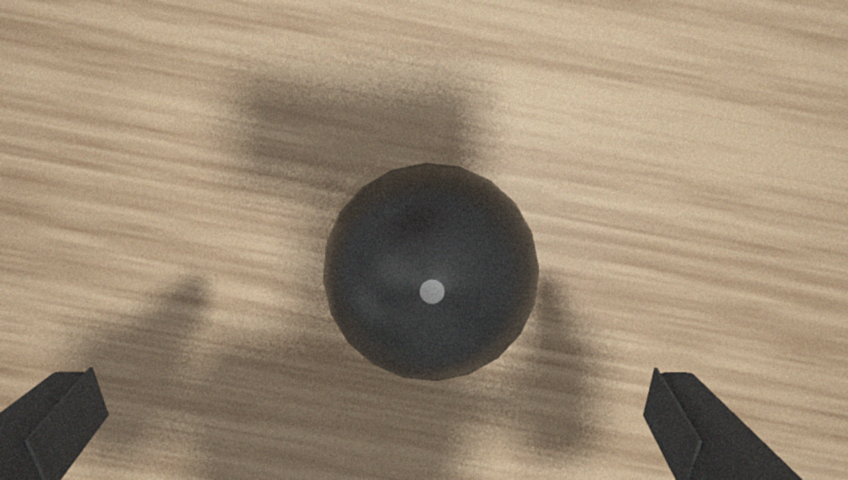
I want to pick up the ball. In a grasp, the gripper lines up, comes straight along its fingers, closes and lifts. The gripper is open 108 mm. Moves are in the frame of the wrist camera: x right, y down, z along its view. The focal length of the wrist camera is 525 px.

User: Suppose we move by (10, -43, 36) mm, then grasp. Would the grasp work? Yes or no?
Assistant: No

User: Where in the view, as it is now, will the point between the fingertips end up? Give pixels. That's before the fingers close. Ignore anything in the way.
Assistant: (423, 190)

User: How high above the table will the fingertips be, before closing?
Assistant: 52 mm

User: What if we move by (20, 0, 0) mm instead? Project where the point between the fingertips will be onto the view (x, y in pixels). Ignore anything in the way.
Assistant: (474, 391)
